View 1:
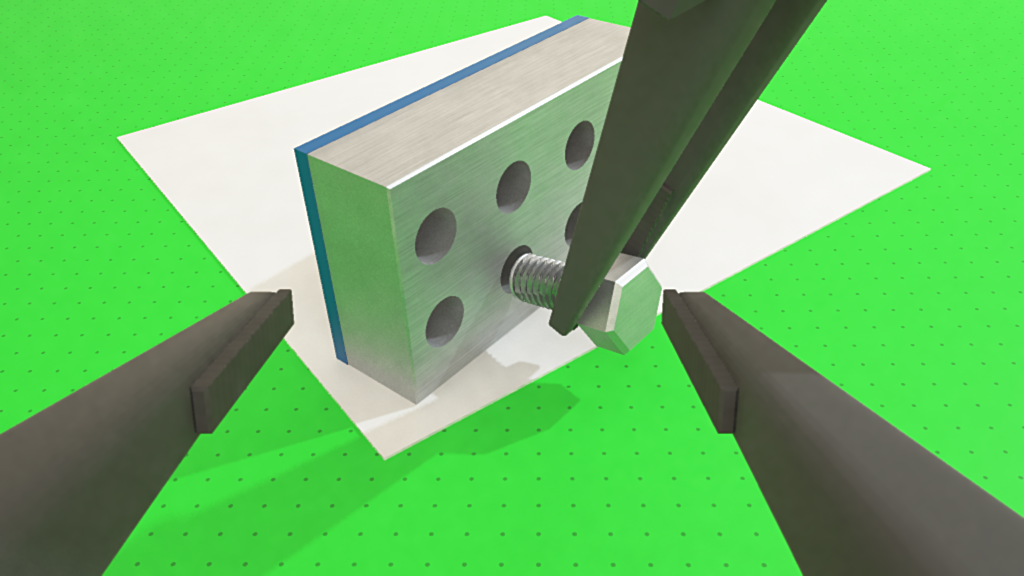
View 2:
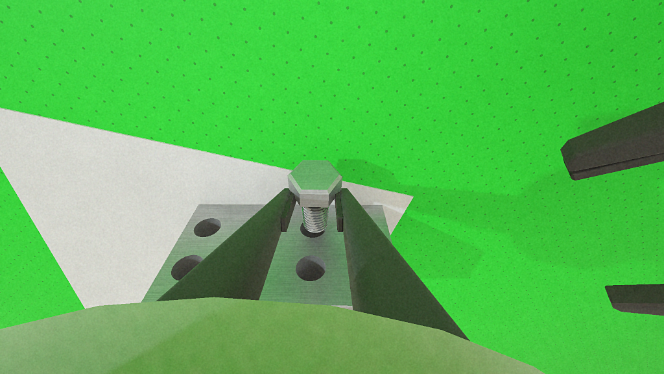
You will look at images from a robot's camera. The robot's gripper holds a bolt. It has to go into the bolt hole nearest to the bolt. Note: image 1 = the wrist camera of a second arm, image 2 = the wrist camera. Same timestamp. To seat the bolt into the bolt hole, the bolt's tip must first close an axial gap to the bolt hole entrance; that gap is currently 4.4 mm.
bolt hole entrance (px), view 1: (517, 269)
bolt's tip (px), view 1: (524, 276)
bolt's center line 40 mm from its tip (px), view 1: (627, 305)
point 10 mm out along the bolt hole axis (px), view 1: (541, 280)
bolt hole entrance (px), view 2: (313, 227)
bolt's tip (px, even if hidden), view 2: (315, 223)
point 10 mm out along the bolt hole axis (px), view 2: (312, 216)
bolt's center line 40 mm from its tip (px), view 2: (315, 179)
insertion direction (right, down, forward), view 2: [-0.01, 0.79, 0.61]
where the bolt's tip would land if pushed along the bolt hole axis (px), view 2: (315, 227)
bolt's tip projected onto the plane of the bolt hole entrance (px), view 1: (513, 271)
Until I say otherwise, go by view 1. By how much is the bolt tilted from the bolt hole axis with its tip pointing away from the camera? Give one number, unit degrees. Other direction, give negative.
7.3
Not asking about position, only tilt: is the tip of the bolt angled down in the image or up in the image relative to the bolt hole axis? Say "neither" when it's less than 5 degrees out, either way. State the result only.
down
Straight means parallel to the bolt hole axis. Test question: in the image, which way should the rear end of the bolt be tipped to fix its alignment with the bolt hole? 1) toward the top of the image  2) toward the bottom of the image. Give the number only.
2
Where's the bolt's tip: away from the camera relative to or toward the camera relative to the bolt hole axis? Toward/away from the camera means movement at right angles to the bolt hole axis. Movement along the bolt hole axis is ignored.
toward
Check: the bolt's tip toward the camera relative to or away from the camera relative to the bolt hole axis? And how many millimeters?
toward, 1 mm
